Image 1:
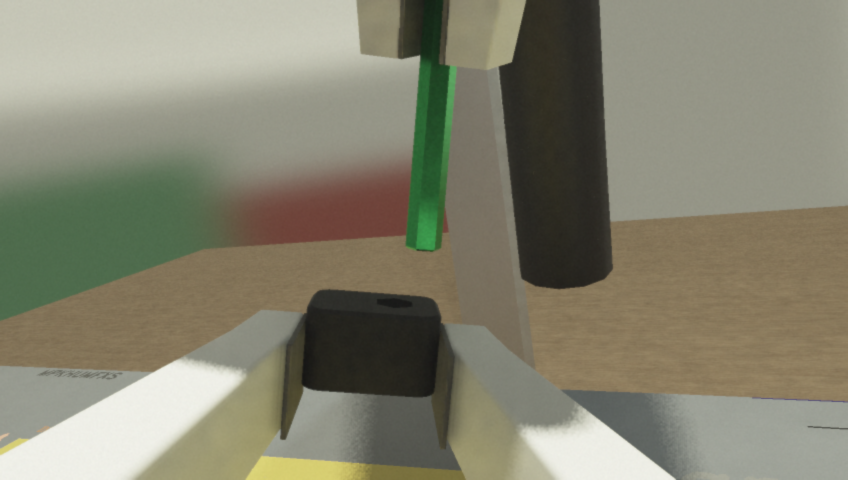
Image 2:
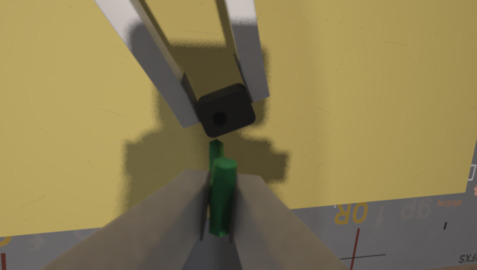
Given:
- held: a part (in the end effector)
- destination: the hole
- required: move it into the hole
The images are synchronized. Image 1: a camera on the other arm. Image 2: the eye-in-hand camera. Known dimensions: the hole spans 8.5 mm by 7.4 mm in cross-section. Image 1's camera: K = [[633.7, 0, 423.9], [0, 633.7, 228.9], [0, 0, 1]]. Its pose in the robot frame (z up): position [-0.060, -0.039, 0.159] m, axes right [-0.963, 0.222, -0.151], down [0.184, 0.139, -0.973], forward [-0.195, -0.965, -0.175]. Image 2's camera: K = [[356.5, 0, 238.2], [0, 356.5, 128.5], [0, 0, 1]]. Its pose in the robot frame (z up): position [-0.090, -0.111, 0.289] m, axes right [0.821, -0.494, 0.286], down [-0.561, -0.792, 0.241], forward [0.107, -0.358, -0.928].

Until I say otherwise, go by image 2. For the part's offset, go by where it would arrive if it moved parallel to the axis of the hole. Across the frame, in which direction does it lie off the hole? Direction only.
left
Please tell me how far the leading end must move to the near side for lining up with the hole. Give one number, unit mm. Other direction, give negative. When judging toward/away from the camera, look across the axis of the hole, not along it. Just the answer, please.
+10
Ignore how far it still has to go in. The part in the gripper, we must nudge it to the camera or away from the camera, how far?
To the camera, 10 mm.
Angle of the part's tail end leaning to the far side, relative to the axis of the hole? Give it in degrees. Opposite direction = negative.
-1
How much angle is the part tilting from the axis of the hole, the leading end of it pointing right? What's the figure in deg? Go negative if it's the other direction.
0
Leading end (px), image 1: [423, 249]
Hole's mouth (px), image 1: [394, 302]
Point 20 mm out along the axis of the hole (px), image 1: [403, 206]
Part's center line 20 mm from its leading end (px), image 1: [430, 156]
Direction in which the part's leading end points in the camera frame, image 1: [-0.08, 0.99, 0.13]
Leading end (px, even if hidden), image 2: [215, 145]
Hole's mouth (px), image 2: [219, 119]
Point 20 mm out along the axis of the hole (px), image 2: [220, 134]
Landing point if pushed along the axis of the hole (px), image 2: [215, 137]
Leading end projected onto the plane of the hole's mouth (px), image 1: [418, 295]
